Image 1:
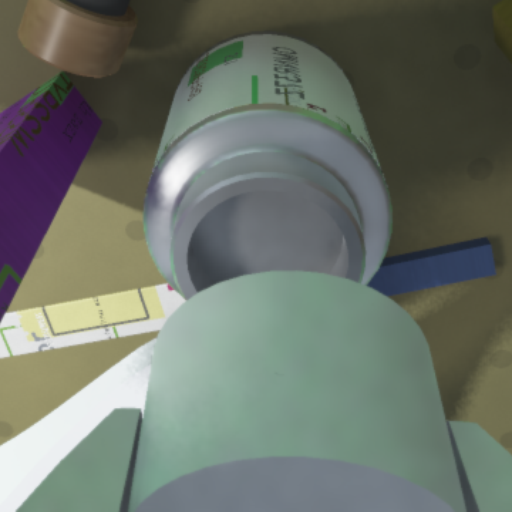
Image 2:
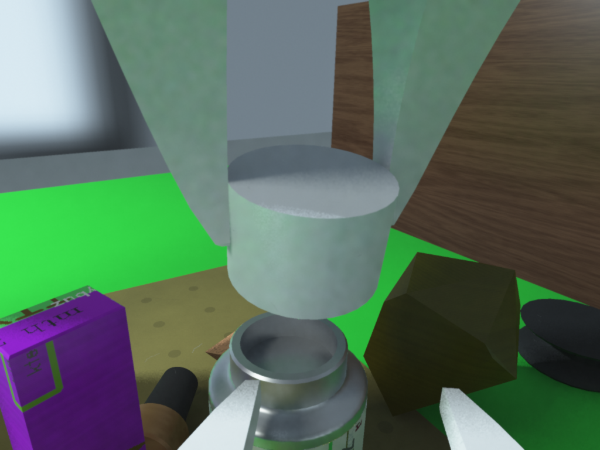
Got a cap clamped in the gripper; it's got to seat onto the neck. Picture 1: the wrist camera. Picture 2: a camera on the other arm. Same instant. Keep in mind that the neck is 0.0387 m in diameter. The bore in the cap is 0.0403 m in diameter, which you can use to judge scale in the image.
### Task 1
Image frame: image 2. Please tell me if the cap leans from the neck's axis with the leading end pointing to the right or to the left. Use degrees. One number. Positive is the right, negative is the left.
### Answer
-3.3
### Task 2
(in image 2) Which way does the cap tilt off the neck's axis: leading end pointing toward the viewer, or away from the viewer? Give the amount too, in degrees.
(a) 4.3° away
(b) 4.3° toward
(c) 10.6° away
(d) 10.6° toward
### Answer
c
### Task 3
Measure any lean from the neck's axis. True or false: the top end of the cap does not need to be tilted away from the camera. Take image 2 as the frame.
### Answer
False
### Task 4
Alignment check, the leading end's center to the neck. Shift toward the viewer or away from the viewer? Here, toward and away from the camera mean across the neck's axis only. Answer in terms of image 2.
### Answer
away
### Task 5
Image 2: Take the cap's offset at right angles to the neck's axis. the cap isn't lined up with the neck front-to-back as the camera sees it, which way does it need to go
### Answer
back, away from the camera
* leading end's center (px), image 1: (289, 369)
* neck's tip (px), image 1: (267, 262)
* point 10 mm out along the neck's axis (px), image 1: (267, 291)
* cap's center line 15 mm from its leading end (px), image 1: (292, 453)
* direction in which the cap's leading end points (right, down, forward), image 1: [0.07, -0.55, 0.83]
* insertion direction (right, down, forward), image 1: [0.07, -0.38, 0.92]
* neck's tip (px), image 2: (288, 340)
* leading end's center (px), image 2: (303, 266)
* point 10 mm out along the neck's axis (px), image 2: (289, 314)
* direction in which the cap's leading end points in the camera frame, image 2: [-0.08, 0.85, 0.51]
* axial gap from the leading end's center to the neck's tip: 27.6 mm
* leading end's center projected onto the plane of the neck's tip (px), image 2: (301, 343)
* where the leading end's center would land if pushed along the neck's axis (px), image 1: (283, 274)
